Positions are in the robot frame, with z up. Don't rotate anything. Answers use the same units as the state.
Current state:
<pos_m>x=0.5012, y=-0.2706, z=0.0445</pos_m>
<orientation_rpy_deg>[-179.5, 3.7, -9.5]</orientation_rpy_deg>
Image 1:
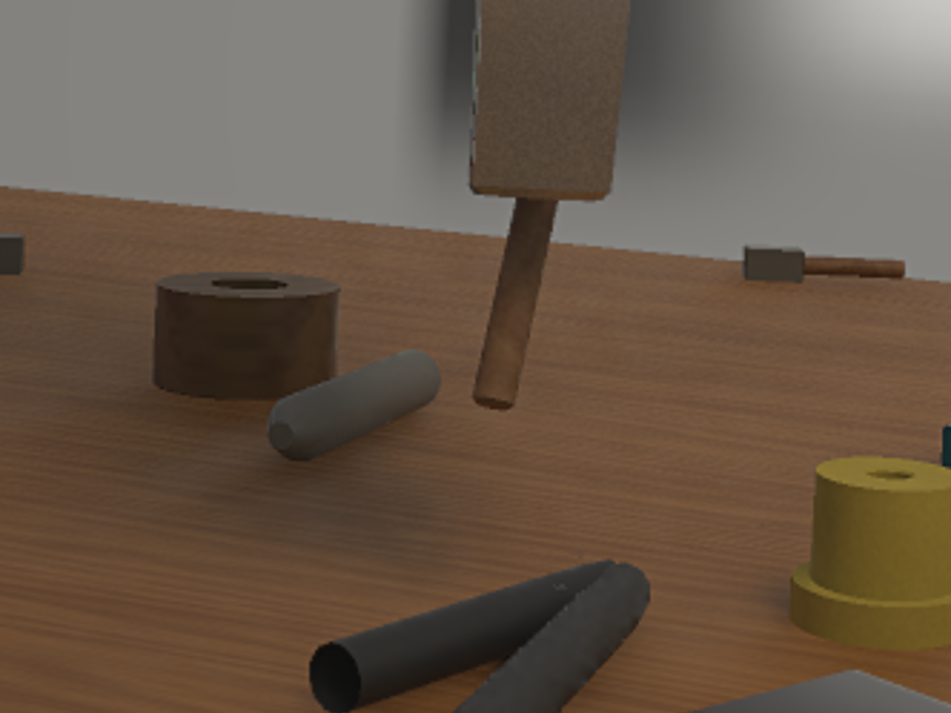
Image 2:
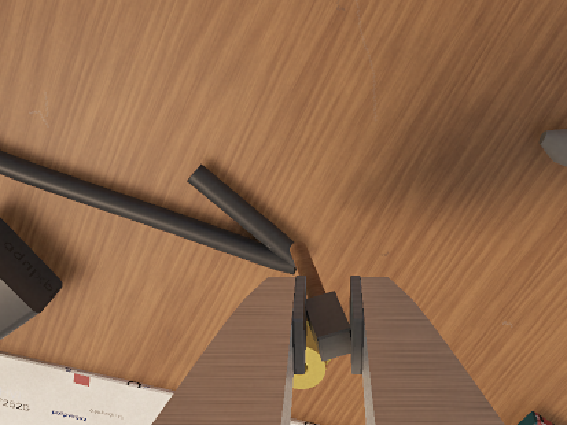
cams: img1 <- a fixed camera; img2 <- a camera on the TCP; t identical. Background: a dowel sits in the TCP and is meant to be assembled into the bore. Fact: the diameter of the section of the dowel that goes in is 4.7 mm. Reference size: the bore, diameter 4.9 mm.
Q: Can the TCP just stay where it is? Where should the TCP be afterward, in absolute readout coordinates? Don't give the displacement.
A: x=0.5012, y=-0.2706, z=0.0445
